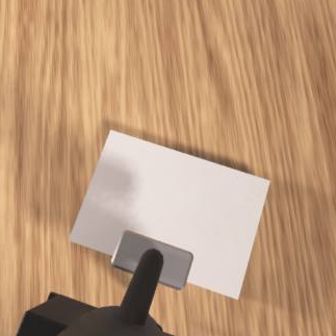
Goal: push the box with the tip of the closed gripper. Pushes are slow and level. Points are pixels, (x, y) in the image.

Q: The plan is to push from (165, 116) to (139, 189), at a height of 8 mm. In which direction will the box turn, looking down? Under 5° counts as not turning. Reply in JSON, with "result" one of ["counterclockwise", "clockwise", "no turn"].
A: {"result": "counterclockwise"}
